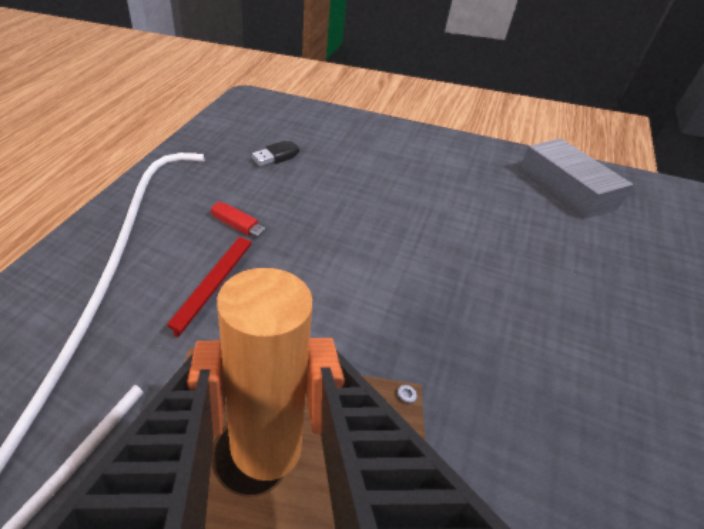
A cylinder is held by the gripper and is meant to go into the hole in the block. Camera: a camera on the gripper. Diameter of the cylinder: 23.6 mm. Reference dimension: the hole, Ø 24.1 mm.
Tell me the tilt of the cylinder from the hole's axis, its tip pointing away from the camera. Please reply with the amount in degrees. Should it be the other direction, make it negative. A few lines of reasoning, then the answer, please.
If it were straight, the cylinder would be seen about 23° from end-on
It's seen about 29° from end-on
Its tail end leans 29 - 23 = 6° away from the camera, so its tip points towards the camera
=> -6

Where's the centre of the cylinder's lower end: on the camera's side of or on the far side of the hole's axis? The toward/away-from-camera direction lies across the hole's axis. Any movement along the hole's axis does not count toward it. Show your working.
Tip at [265, 444], hole at [250, 454]
Gap along the axis ≈ 2.9 mm
Pushed straight in, it lands at [265, 447]
Its miss has a component of 5.3 px away from the camera
Scale that way ≈ 3.08 px/mm
Offset = 5.3 / 3.08 = 1.7 mm
=> far side

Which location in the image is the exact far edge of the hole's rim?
[248, 418]

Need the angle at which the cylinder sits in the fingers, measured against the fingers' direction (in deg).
74°

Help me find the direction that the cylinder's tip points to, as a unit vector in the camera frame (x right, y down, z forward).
[0.03, 0.81, 0.59]
